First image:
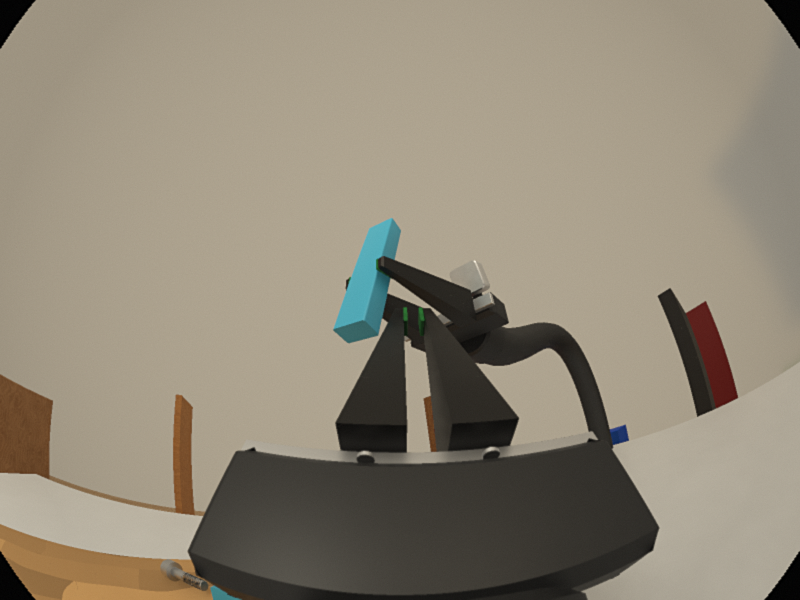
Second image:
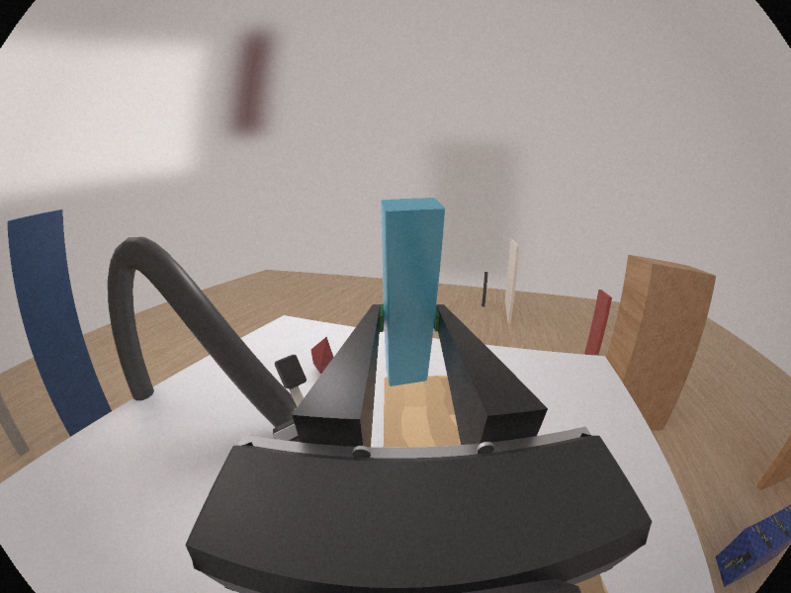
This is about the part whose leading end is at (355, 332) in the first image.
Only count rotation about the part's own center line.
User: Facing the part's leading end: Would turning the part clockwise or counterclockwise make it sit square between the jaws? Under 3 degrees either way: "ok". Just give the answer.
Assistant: counterclockwise
